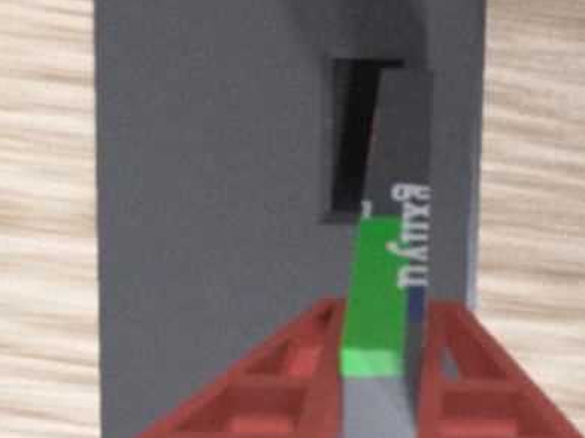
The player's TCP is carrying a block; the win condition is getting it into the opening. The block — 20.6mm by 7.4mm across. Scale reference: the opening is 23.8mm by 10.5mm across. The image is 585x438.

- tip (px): [406, 133]
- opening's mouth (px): [365, 138]
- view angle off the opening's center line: 15°
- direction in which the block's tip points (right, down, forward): [-0.06, -0.37, 0.93]
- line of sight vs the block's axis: 27°
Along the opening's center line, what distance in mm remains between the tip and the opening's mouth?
Hard to tell when looking along the axis: about 0 to 9 mm. A look from the side would help.
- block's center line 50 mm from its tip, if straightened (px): [381, 248]
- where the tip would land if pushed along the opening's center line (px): [408, 126]
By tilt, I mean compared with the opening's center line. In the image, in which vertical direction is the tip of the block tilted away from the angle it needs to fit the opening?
Up
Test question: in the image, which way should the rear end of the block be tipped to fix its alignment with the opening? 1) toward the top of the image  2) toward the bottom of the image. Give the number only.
1
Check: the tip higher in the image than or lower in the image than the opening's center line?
higher
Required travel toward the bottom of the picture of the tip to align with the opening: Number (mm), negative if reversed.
1.7
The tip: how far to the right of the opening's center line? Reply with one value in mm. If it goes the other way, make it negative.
6.3
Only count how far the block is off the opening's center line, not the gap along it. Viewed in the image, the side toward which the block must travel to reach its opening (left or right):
Left
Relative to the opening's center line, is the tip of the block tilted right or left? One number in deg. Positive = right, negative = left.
0
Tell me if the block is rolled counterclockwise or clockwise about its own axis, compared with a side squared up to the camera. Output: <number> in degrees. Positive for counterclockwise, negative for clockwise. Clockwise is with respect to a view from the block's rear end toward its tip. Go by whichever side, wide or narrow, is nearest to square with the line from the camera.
3
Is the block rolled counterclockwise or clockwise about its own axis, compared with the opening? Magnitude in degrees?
0°
